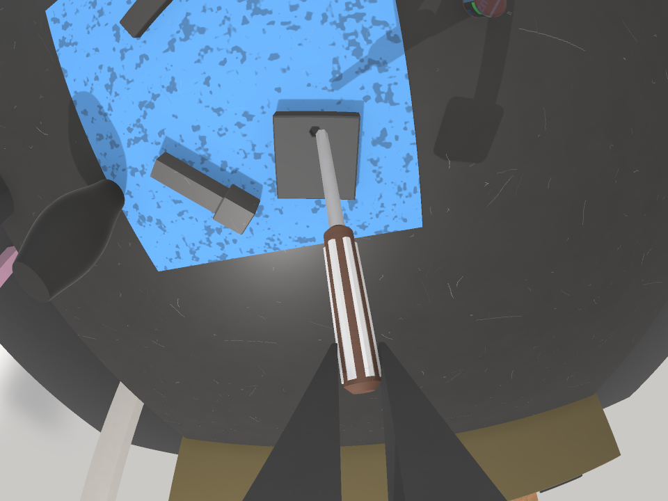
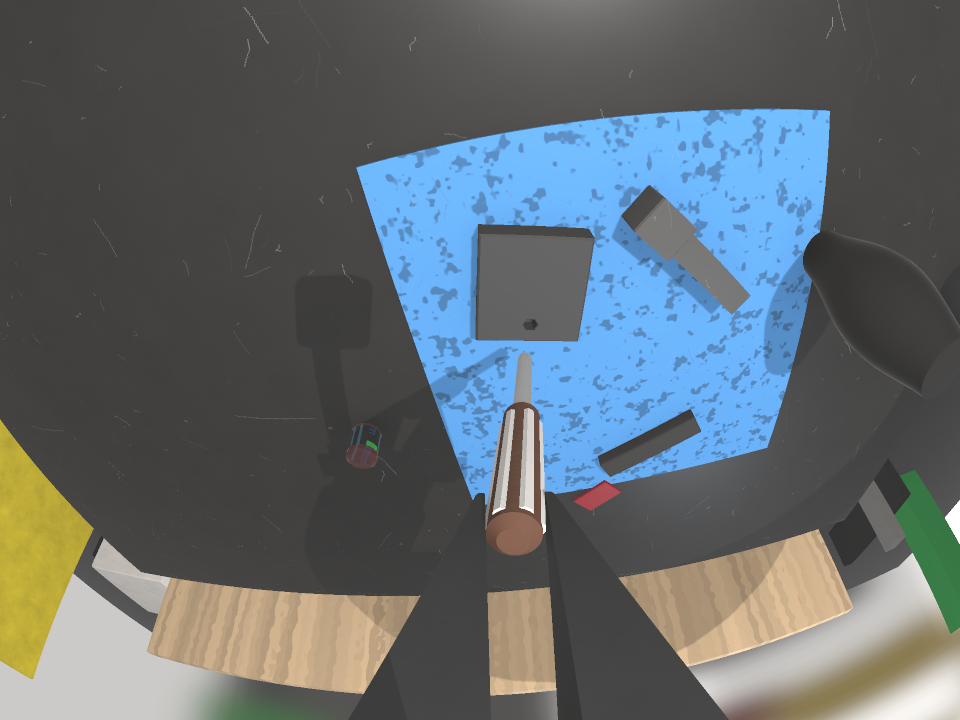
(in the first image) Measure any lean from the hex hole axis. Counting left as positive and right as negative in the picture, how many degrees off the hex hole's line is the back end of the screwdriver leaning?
-10°
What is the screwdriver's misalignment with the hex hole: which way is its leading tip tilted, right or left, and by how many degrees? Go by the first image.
Left, 10 degrees
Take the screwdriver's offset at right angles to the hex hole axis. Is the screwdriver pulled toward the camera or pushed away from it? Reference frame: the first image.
pulled
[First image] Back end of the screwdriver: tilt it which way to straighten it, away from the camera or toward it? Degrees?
Toward the camera, 19°
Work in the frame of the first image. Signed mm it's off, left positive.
-4.4 mm
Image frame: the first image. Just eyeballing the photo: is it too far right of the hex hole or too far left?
It's too far right.
